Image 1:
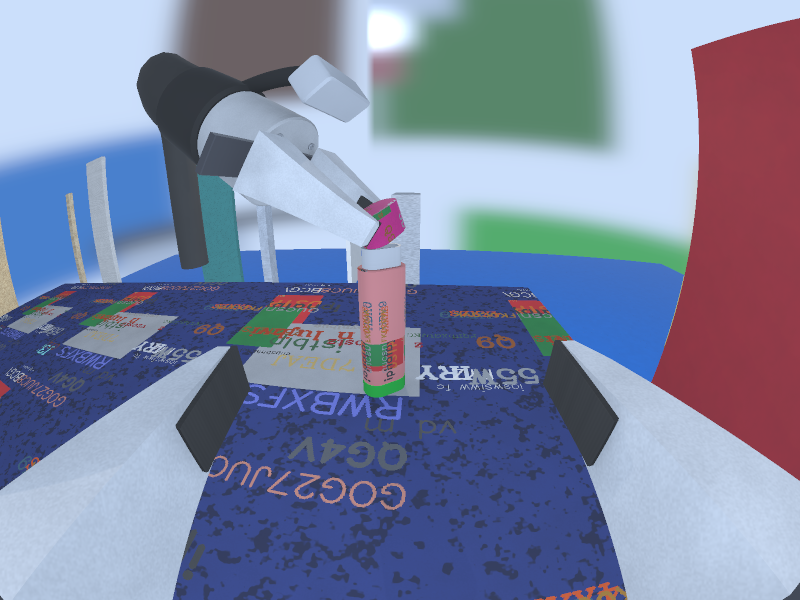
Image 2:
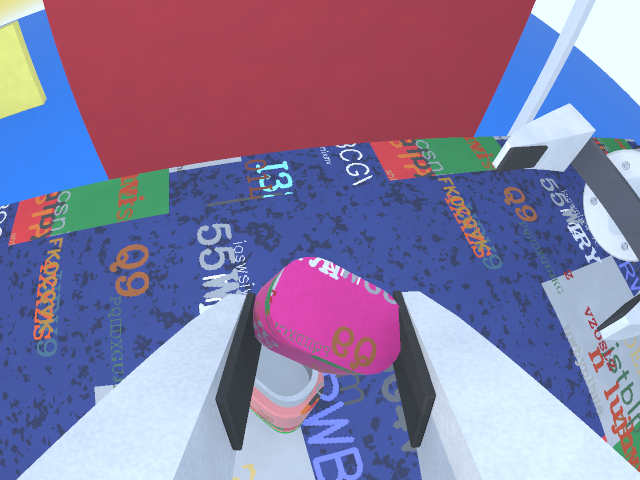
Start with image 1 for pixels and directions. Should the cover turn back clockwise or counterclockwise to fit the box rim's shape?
clockwise
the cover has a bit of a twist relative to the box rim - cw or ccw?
ccw
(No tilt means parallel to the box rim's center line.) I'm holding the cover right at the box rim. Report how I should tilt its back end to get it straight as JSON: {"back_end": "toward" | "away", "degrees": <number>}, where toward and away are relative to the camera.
{"back_end": "away", "degrees": 11}
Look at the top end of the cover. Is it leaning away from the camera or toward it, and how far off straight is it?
Toward the camera, 11 degrees
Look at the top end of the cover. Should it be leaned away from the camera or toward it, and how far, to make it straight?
Away from the camera, 11 degrees
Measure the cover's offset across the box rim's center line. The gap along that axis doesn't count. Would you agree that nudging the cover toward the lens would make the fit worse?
Yes
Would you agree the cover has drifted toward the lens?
Yes
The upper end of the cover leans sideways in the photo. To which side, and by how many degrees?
Left, 18°
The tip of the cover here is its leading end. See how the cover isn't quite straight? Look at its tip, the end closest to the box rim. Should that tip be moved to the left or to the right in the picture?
Left
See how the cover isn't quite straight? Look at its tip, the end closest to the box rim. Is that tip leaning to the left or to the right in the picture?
Right
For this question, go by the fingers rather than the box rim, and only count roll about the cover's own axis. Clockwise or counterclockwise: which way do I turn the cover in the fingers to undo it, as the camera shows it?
counterclockwise
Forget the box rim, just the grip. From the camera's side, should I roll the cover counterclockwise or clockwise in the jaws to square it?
counterclockwise
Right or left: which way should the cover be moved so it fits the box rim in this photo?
left
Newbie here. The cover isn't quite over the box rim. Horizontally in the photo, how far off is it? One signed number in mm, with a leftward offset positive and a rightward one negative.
-2.3 mm
